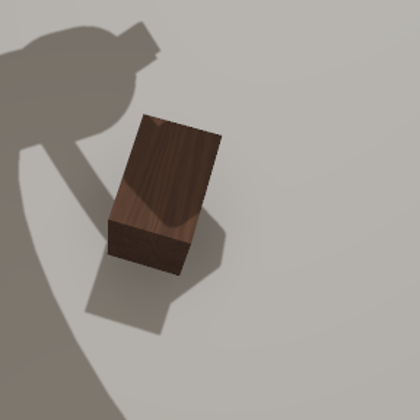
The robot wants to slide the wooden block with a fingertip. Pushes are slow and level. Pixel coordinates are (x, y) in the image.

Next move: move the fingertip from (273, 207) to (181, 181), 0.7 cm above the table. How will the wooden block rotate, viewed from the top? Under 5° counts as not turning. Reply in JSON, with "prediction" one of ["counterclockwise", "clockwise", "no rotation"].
{"prediction": "counterclockwise"}

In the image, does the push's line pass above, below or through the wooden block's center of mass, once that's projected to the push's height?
Above it

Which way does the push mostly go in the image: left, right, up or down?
left
